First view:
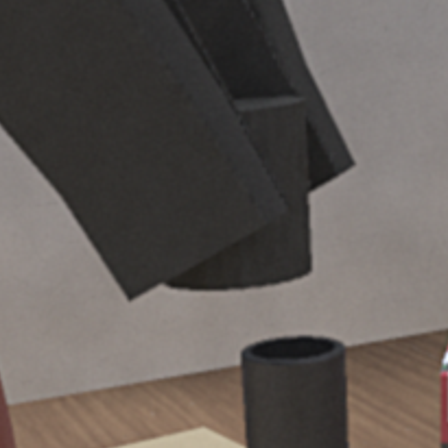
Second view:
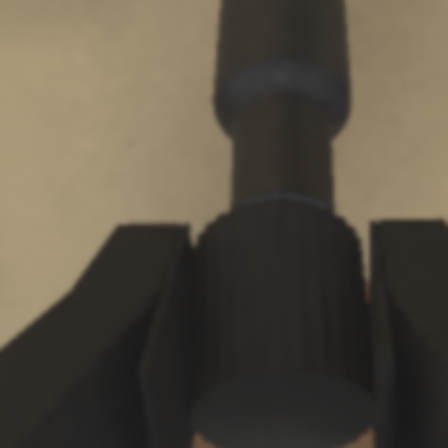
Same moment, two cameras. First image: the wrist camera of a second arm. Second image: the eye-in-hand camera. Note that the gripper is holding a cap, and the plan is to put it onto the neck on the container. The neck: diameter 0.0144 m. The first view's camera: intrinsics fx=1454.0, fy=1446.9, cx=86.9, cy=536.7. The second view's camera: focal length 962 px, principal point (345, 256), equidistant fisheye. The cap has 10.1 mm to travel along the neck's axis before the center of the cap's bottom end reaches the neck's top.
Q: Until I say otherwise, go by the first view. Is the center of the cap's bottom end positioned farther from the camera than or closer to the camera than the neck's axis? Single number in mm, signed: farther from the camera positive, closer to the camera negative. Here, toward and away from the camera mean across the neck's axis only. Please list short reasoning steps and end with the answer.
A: The first view: leading end at (236, 275), neck at (292, 348)
The second view: leading end at (277, 254), neck at (282, 226)
Let g be the gap along the axis, d the offset away from the first view's camera, and s the offset to the right in the first view
s ≈ -7.1 mm
In the first view it looks 10.3 mm out along the axis: 0.97 g + 0.26 d = 10.3
In the second view it looks -0.6 mm across the axis (right is positive): 0.92 d + 0.38 s = -0.6
Solving: g = 10.0 mm, d = 2.3 mm
Answer: 2.3
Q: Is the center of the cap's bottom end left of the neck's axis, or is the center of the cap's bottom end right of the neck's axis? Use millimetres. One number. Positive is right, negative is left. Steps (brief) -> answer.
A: Leading end at (236, 275), neck at (292, 348)
Gap along the axis ≈ 10.1 mm
Pushed straight on, it lands at (240, 347)
Its miss has a component of 51.8 px left
Scale that way ≈ 7.33 px/mm
Offset = 51.8 / 7.33 = 7.1 mm
Answer: -7.1
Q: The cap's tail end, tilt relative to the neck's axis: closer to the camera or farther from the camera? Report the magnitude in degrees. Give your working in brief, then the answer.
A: If it were straight, the cap would be seen about 78° from end-on
It's seen about 80° from end-on
Its tail end leans 80 - 78 = 2° farther from the camera, so its leading end points closer to the camera
Answer: 2° farther
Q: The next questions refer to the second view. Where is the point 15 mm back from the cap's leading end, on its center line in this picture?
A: (281, 360)
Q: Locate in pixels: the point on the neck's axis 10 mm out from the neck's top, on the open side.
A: (283, 288)
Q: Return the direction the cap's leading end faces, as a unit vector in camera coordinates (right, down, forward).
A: [-0.07, -0.80, 0.60]
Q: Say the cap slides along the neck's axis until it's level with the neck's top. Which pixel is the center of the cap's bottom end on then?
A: (277, 190)
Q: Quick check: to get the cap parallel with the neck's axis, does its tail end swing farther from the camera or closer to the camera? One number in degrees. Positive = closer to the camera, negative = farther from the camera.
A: -1
